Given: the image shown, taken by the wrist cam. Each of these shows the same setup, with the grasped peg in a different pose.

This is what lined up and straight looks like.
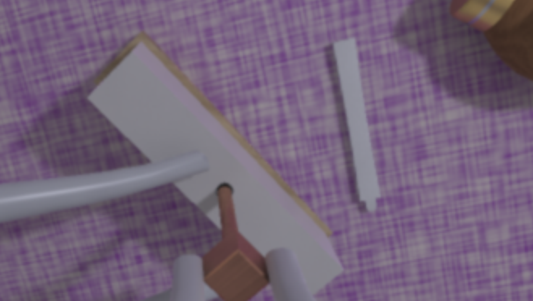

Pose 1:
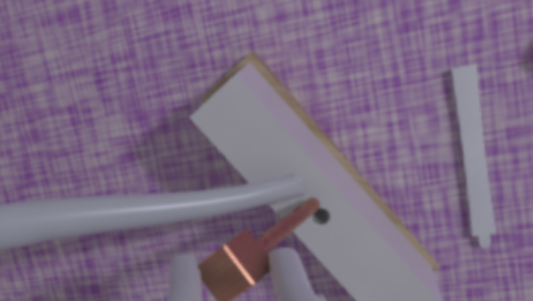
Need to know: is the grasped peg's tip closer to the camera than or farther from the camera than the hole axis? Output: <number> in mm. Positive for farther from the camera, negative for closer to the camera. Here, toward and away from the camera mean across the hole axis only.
-5.1
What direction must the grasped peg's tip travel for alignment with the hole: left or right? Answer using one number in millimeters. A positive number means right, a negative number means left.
2.6
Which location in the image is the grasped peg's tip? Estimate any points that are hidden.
(312, 204)
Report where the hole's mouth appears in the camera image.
(320, 217)
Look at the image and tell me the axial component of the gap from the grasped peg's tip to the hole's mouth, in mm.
4.2 mm

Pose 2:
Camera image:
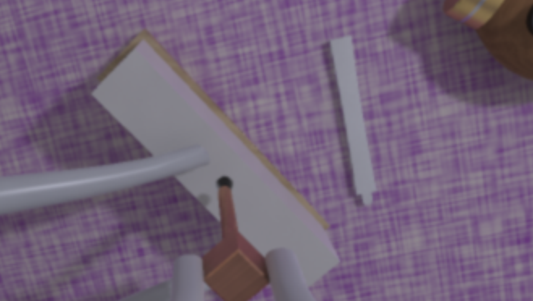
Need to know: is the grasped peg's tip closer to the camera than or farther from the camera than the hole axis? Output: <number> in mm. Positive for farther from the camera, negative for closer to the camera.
0.0
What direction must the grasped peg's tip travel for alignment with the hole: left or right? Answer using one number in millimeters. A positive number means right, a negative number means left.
0.2
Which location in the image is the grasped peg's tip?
(224, 193)
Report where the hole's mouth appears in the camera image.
(224, 184)
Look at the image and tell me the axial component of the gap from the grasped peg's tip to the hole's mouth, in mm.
8.5 mm

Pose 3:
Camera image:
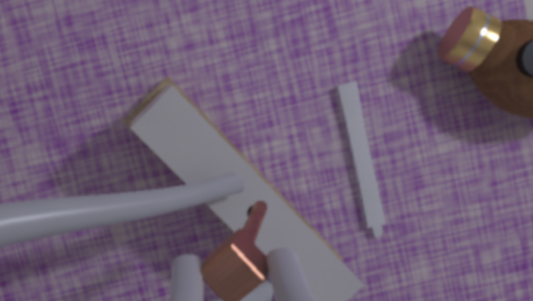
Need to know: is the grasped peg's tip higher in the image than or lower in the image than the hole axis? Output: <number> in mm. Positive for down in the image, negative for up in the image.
-5.5
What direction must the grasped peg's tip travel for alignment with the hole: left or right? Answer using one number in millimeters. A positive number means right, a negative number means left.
1.7
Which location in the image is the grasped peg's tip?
(260, 207)
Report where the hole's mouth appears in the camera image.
(254, 212)
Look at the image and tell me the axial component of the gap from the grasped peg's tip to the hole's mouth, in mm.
18.4 mm

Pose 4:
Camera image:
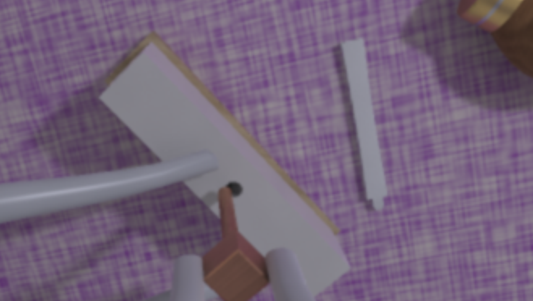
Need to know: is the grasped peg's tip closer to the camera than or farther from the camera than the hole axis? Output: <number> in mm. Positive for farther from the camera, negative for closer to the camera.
-0.9
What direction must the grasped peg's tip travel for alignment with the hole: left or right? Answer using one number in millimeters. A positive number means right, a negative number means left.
2.8
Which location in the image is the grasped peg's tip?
(224, 193)
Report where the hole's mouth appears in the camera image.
(233, 190)
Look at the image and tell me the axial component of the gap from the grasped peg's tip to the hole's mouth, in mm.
5.1 mm

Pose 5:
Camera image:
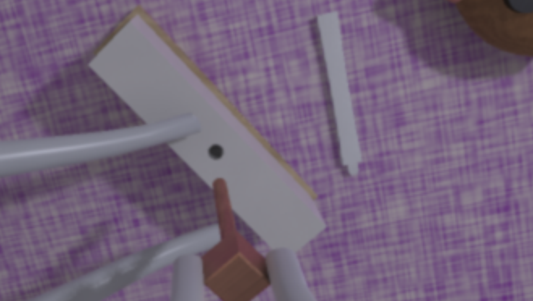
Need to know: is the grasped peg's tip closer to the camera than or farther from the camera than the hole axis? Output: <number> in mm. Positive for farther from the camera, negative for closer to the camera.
4.2
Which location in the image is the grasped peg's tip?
(219, 184)
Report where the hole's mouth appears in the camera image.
(215, 152)
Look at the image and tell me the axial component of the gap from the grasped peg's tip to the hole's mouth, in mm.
21.2 mm

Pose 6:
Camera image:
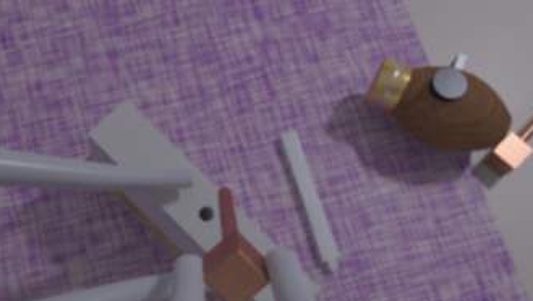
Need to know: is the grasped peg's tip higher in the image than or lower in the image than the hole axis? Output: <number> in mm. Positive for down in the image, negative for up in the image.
-0.5
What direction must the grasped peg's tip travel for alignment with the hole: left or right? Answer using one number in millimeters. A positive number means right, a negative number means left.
-2.1
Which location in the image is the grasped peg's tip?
(224, 193)
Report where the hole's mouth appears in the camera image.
(206, 213)
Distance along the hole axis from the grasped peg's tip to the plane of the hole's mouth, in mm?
Can't tell exactly from nearly end-on: roughly 15 to 38 mm. A side view would help.

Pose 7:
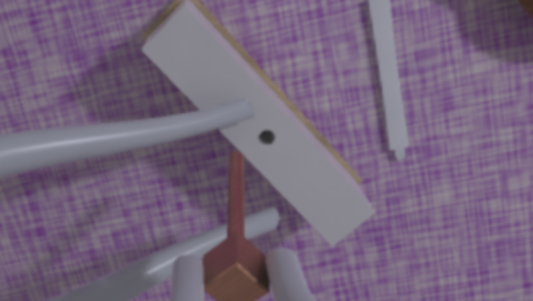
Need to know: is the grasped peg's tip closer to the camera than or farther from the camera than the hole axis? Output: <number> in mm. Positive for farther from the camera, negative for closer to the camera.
-4.0
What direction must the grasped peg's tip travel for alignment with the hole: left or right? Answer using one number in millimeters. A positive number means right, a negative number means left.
10.3
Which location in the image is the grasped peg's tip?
(236, 157)
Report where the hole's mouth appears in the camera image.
(266, 138)
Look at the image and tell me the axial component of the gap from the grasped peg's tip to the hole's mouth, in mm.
24.8 mm
